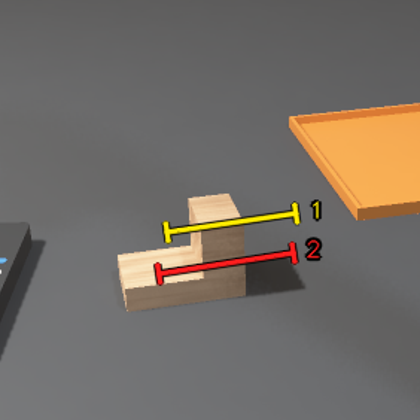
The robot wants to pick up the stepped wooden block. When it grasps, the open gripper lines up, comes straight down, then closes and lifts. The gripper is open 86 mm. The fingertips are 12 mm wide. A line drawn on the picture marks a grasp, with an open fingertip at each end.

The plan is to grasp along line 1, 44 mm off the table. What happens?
It's held firmly, and lifts cleanly.
